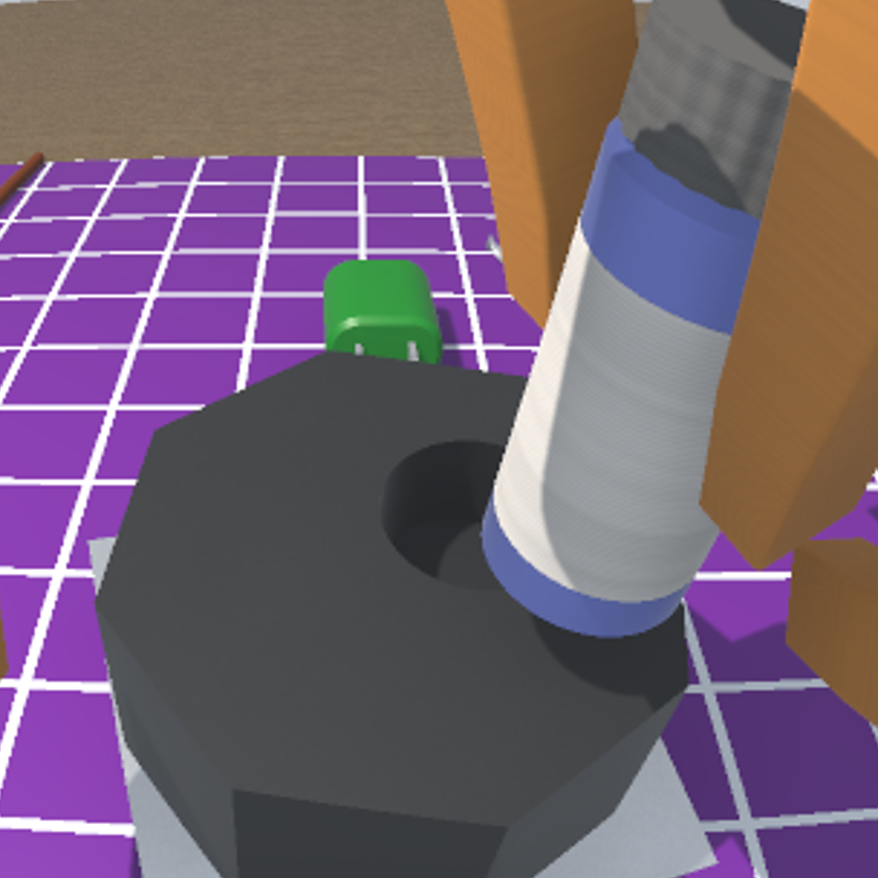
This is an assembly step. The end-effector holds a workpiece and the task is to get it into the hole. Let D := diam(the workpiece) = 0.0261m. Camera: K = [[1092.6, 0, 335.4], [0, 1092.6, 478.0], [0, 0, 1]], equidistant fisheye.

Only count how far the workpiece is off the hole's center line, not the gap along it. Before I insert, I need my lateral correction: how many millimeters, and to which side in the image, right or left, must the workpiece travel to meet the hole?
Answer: 14.7 mm, left
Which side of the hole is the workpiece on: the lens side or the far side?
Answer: the lens side
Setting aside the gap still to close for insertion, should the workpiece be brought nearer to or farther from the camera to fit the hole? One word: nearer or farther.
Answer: farther
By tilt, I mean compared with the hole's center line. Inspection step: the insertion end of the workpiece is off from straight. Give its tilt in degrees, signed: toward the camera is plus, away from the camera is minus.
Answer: 4°
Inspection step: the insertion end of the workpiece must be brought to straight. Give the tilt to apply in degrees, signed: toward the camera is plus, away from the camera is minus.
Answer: -4°
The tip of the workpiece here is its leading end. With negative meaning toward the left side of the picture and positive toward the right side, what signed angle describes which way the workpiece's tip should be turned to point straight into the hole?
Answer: +4°
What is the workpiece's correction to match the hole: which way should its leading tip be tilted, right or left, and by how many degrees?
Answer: Right, 4 degrees
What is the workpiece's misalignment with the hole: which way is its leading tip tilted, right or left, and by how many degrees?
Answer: Left, 4 degrees
